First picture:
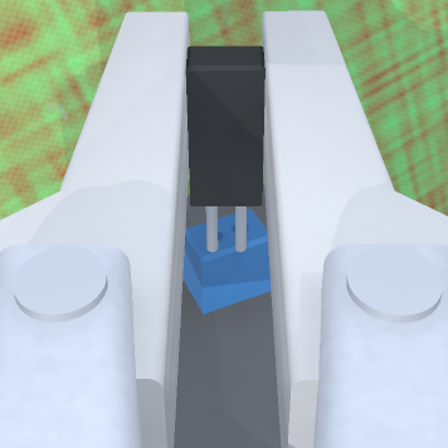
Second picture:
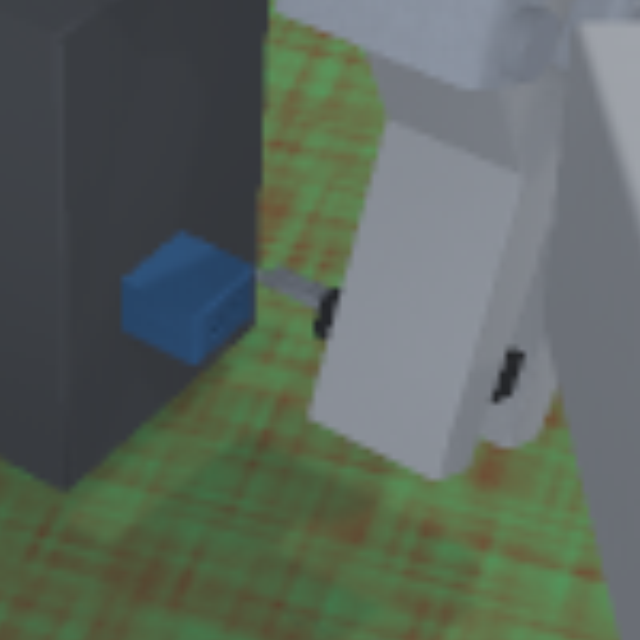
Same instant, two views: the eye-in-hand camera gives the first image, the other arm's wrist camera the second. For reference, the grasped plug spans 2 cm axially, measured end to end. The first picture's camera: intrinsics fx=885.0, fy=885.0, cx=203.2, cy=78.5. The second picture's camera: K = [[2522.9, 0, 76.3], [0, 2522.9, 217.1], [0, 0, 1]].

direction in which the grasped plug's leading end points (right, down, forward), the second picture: [-0.78, -0.38, 0.50]
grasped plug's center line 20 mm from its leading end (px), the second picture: (498, 382)
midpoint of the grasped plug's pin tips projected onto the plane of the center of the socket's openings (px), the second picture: (244, 261)
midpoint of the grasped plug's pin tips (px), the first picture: (226, 248)

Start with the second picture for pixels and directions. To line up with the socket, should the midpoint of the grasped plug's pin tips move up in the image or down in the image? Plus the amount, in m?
down, 0.004 m

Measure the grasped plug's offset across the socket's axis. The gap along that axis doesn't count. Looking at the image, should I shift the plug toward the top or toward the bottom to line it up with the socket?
Shift it toward the bottom of the image.
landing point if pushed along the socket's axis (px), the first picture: (226, 265)
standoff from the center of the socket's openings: 0.002 m
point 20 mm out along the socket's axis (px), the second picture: (453, 428)

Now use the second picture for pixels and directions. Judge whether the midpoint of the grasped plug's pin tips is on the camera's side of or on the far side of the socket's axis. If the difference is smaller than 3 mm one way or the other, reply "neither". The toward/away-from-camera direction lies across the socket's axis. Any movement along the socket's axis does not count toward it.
neither

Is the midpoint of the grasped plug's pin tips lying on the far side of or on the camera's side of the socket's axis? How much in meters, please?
camera's side, 0.002 m

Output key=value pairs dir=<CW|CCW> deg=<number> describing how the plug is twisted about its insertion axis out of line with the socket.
dir=CW deg=25

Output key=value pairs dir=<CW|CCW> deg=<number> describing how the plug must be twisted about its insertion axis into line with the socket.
dir=CCW deg=25
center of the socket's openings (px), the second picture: (227, 317)
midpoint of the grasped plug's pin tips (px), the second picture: (267, 272)
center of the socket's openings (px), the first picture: (227, 231)
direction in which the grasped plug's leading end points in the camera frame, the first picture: [0.02, 0.84, 0.53]

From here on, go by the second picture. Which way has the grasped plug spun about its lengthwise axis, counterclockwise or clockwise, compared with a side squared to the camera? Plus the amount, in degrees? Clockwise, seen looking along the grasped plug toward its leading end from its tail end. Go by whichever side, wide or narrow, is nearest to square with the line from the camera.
Can't tell exactly from this view: somewhere between 15 degrees clockwise and 48 degrees counterclockwise. I'd look again from closer, or from another side.
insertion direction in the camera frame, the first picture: [0.02, 0.84, 0.53]
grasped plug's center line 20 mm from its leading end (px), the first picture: (225, 57)
